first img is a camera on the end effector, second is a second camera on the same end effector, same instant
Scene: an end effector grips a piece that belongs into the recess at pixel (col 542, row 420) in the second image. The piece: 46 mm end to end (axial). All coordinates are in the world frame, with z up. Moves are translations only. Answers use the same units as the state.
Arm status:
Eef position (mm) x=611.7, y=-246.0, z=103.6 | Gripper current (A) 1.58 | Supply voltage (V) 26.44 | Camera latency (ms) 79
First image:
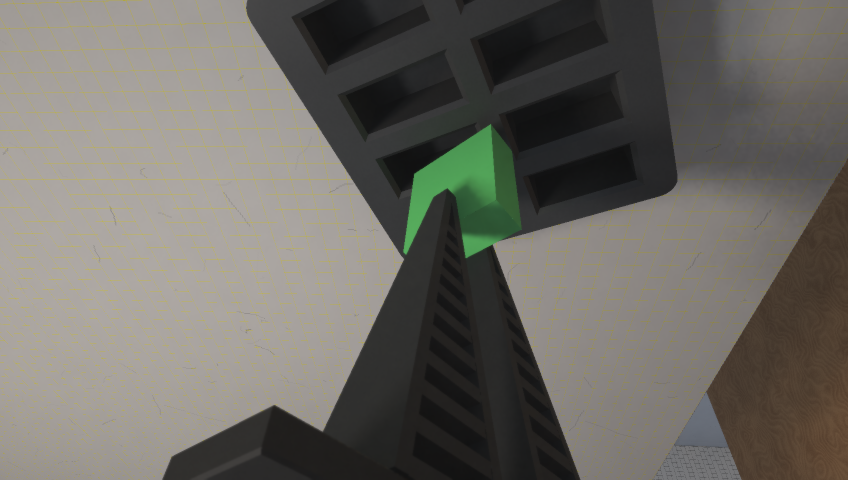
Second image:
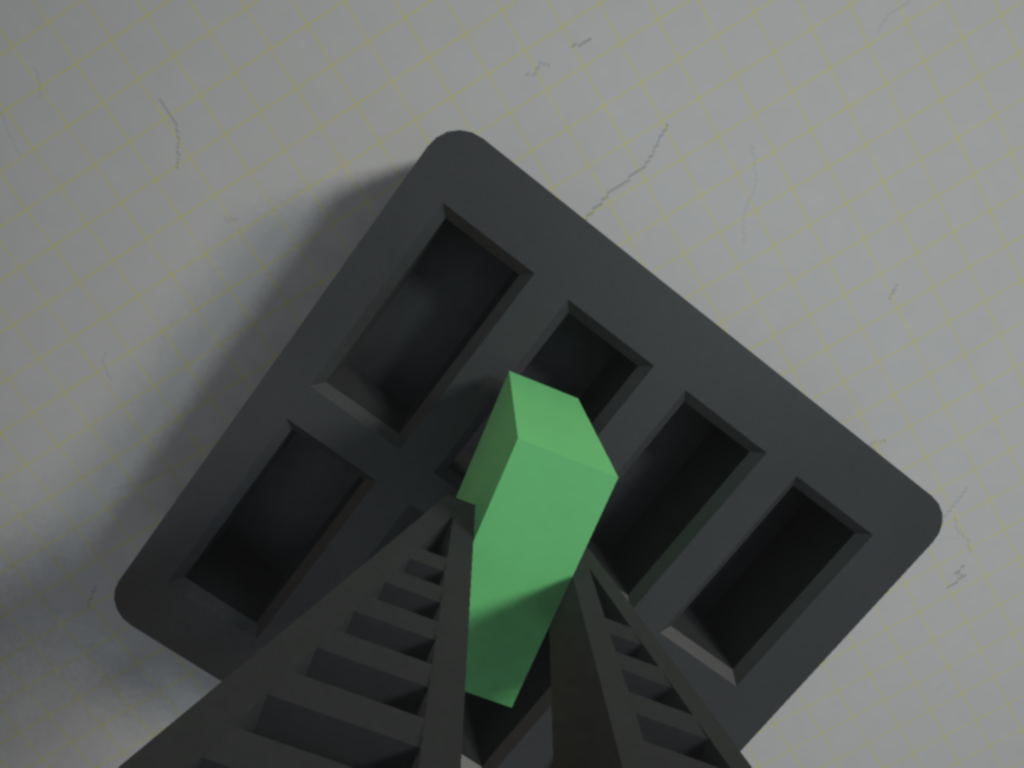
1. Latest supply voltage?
26.44 V
